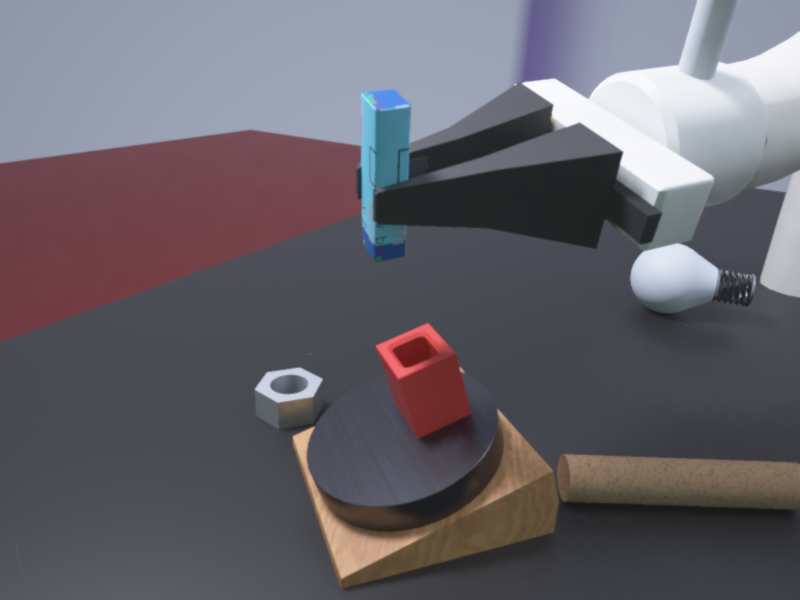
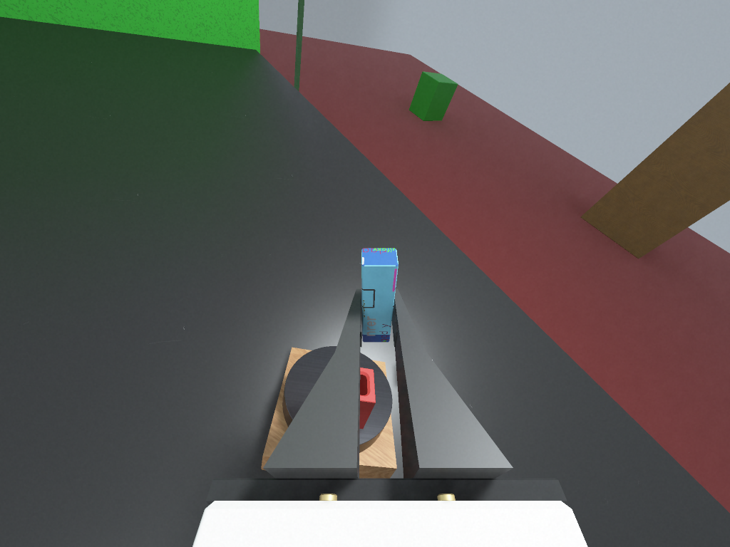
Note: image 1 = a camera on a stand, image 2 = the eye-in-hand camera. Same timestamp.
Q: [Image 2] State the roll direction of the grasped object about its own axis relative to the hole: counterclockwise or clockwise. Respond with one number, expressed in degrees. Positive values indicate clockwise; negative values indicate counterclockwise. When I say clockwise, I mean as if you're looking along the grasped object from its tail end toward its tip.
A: 0
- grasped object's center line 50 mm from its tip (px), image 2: (378, 272)
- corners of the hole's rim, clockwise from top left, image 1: (389, 346), (422, 331), (440, 351), (405, 367)
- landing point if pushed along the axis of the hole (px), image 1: (412, 347)
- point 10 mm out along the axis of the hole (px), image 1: (408, 329)
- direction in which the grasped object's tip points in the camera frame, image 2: [0.00, 0.72, 0.69]
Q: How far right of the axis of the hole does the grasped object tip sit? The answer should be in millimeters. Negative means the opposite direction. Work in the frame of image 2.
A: 2
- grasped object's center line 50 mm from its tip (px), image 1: (385, 127)
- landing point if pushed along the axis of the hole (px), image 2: (356, 382)
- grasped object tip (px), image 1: (383, 248)
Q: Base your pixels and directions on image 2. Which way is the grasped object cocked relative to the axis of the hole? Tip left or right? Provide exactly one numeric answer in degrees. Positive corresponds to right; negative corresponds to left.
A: 11
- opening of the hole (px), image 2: (354, 381)
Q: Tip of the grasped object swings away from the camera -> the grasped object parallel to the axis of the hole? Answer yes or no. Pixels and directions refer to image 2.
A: no
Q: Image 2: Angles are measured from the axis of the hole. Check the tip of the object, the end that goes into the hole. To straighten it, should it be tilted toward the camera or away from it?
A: Toward the camera
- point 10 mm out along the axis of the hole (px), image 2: (357, 372)
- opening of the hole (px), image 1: (414, 349)
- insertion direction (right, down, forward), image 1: [0.25, 0.84, 0.48]
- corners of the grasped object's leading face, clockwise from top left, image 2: (362, 324), (388, 324), (389, 342), (362, 342)
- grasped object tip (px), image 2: (375, 333)
